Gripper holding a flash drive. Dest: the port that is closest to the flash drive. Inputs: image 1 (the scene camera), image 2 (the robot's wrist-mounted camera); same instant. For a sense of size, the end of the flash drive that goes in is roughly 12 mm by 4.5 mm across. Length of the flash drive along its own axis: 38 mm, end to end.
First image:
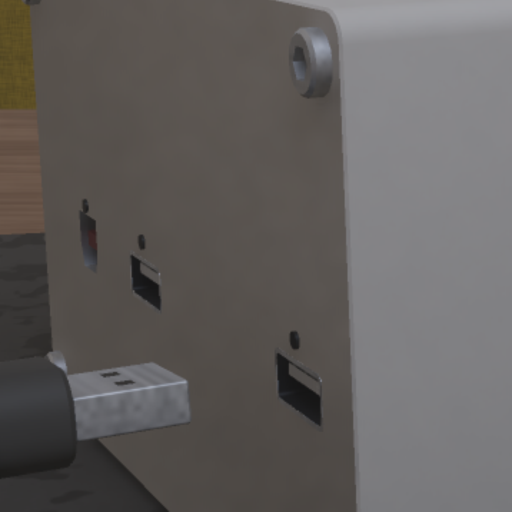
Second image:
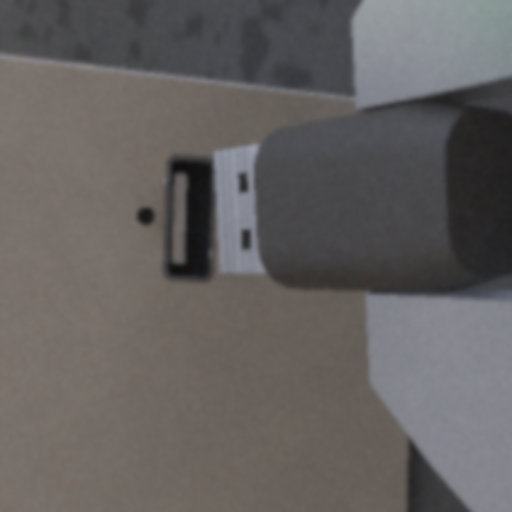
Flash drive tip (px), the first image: [172, 391]
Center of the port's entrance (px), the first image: [298, 388]
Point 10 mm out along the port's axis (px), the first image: [209, 403]
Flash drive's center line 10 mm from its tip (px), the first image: [77, 406]
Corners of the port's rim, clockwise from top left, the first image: [276, 351], [319, 380], [321, 428], [278, 396]
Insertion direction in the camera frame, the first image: [0.90, -0.10, 0.42]
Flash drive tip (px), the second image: [236, 212]
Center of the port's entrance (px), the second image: [190, 218]
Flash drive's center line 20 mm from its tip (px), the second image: [350, 203]
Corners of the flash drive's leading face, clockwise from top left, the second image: [213, 151], [253, 150], [259, 271], [219, 274]
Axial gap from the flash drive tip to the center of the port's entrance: 13.9 mm
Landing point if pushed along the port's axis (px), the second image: [174, 216]
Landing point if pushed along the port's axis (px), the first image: [298, 371]
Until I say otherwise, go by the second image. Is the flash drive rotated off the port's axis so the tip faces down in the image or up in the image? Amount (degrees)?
0.0°
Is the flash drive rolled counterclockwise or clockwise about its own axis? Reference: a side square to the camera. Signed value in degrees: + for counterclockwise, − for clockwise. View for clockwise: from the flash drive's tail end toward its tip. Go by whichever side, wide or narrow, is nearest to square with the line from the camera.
-1.6
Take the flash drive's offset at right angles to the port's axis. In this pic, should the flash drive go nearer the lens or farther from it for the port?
Farther
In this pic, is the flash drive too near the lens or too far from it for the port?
Too near
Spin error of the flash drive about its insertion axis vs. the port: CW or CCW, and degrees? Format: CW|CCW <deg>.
CCW 5.2
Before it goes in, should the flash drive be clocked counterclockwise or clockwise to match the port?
clockwise
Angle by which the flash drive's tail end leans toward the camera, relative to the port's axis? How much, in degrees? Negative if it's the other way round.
0.0
